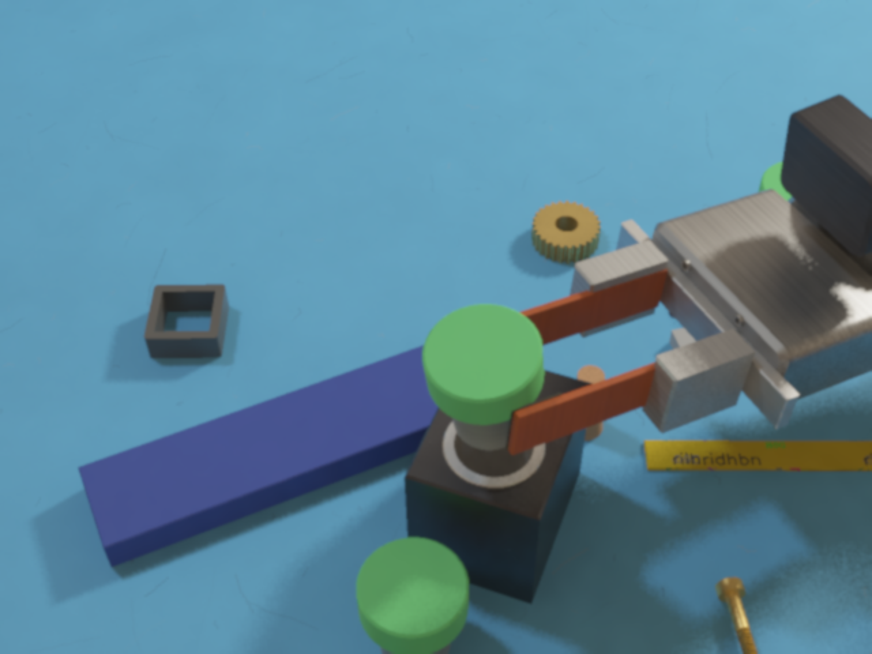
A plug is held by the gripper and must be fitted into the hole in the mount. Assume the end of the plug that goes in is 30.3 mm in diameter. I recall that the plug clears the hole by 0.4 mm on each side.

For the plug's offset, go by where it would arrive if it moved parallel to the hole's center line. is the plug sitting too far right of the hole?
no

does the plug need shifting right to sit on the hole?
yes

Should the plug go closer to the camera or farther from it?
Closer

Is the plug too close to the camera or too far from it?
Too far

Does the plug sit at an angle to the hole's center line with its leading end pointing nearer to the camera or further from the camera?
further

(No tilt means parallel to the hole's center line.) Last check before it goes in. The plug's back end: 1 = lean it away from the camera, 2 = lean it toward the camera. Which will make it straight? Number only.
1

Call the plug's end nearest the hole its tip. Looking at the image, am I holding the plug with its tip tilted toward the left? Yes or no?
No

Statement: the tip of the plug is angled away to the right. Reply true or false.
true

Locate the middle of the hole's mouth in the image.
(493, 444)

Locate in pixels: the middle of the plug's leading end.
(490, 417)

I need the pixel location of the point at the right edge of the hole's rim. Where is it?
(534, 445)

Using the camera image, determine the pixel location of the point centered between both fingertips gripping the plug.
(482, 393)

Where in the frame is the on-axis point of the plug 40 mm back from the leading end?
(482, 357)

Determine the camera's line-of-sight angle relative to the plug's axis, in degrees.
32.0°

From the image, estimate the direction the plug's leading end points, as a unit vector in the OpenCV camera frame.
[0.11, 0.59, 0.80]

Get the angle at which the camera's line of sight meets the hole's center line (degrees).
36.0°

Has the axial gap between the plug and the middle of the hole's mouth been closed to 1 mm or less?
no

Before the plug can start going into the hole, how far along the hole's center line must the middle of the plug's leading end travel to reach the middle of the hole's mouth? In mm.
14 mm

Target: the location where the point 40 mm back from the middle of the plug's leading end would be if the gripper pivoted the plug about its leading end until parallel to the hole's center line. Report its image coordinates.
(493, 348)

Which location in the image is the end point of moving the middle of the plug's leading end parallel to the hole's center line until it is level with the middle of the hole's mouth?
(489, 439)
